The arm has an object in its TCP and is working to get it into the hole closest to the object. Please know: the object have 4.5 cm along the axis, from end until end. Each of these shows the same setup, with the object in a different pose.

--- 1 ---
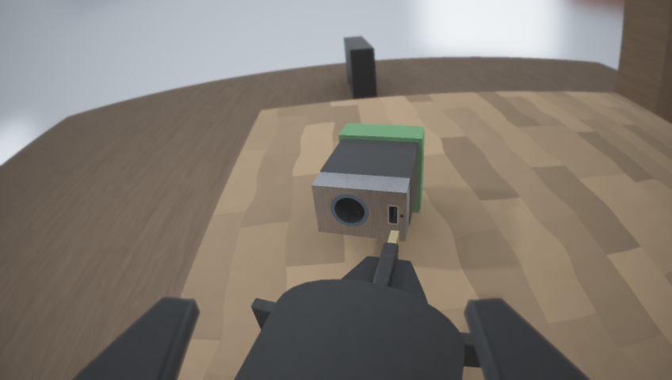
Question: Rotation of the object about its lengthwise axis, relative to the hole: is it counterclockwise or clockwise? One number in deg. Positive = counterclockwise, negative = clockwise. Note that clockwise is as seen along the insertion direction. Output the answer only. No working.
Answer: 0.0

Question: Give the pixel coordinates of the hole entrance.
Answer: (393, 215)

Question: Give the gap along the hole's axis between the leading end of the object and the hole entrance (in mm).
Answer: 23 mm

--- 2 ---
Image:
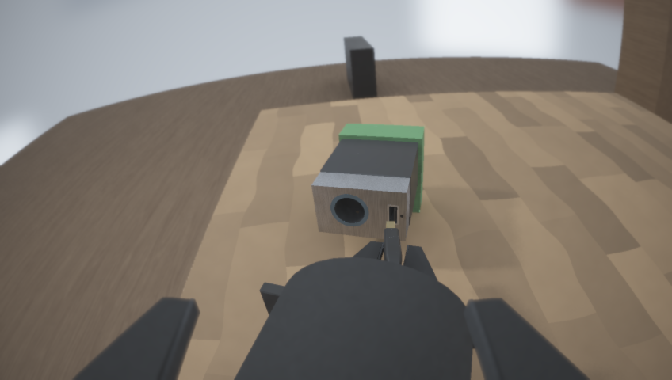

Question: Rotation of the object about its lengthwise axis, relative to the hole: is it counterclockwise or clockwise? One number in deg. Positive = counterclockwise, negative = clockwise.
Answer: 0.0

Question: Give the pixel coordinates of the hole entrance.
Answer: (393, 215)

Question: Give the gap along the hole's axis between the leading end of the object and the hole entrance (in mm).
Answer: 17 mm

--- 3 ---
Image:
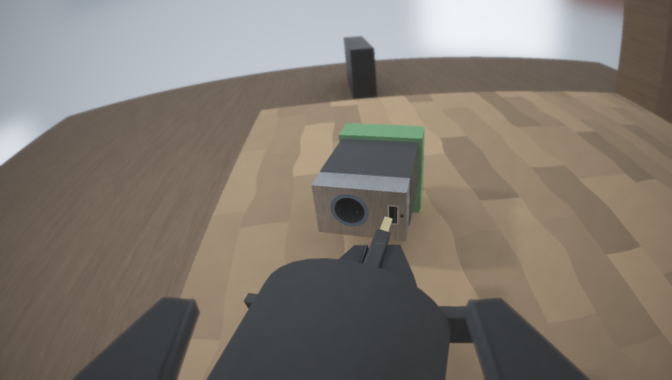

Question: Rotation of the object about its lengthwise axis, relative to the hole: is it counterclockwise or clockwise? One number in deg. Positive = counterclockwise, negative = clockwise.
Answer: -12.4

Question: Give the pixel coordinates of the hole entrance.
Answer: (393, 215)

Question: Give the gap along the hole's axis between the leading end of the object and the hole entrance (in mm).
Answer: 18 mm

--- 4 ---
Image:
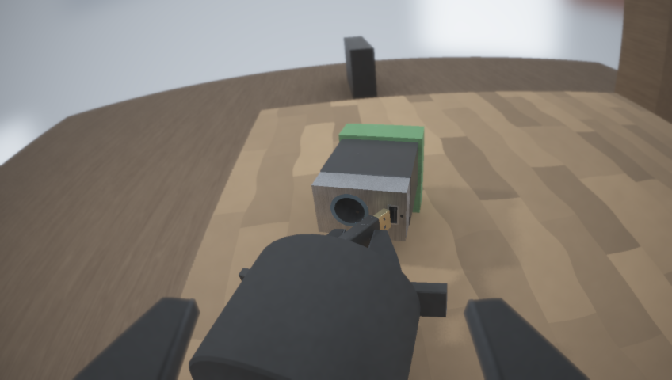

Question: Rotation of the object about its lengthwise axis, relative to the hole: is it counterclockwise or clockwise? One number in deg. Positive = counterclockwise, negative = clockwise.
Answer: 6.4

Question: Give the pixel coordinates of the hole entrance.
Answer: (393, 215)

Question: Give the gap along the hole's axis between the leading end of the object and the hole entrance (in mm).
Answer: 3 mm
